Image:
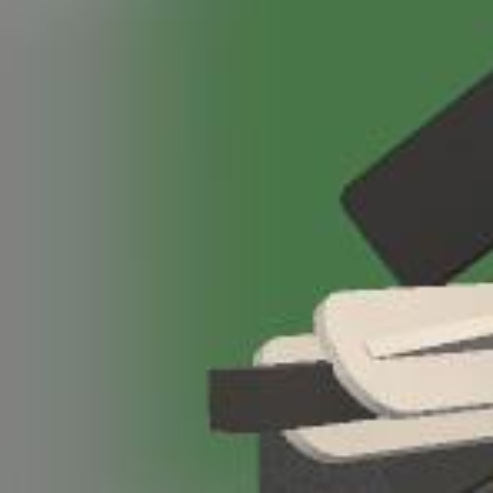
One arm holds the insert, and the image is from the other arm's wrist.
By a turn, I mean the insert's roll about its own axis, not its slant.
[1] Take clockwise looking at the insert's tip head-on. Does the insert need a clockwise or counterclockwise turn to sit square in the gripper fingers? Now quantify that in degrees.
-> 31° counterclockwise
